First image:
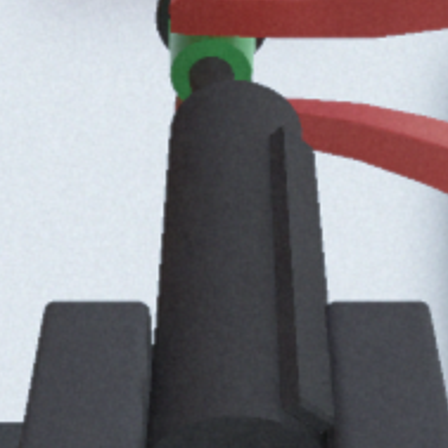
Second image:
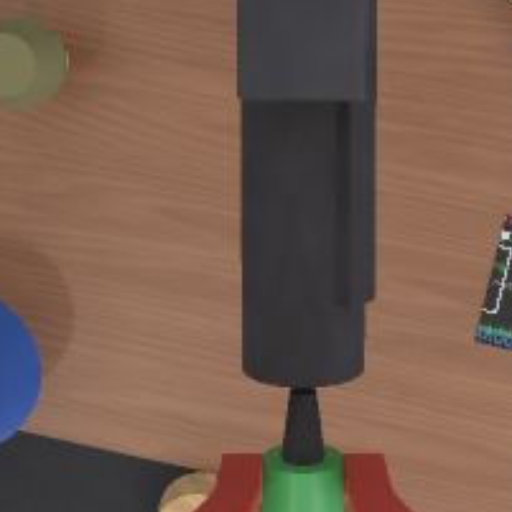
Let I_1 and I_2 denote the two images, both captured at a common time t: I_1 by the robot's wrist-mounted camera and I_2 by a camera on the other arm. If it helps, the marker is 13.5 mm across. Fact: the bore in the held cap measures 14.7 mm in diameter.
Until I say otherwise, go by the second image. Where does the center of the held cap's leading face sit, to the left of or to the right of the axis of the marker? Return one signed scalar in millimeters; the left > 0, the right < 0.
0.0

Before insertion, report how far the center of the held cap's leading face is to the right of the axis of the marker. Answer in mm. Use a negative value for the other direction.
0.0

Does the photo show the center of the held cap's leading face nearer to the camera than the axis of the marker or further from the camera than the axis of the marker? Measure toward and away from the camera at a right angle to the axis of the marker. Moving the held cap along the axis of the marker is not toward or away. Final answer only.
Nearer
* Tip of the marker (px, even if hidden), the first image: [210, 116]
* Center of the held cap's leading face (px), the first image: [235, 134]
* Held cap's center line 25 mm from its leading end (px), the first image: [236, 257]
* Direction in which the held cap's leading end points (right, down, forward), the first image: [0.00, -0.67, 0.74]
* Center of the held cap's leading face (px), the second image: [303, 368]
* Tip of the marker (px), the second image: [303, 390]
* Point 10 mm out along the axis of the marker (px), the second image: [303, 325]
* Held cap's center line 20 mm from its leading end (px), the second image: [303, 234]
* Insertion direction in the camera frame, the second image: [0.00, 1.00, 0.08]
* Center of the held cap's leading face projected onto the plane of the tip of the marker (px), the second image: [303, 398]
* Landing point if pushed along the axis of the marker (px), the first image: [235, 116]
